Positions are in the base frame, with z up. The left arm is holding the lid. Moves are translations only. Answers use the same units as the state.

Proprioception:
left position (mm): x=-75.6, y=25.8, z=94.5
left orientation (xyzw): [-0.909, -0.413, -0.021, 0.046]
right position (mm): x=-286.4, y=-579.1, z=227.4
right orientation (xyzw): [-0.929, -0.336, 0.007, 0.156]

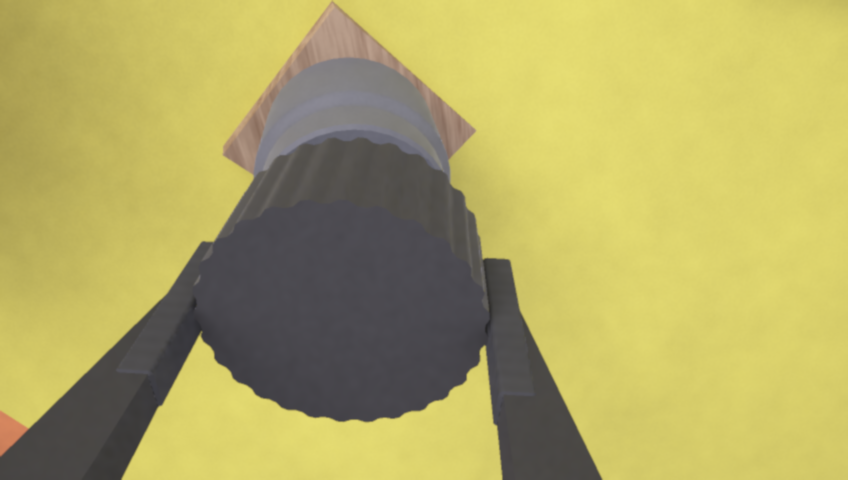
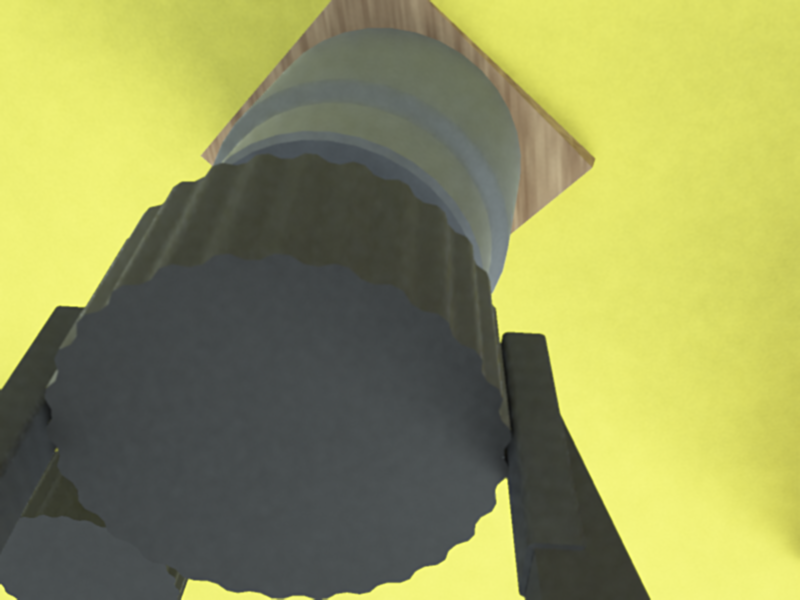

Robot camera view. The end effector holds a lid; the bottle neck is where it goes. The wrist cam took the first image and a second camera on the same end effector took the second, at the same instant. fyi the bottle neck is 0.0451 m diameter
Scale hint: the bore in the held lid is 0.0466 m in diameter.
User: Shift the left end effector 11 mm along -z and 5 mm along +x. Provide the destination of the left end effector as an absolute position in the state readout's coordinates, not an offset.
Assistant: x=-70.6, y=25.8, z=83.5
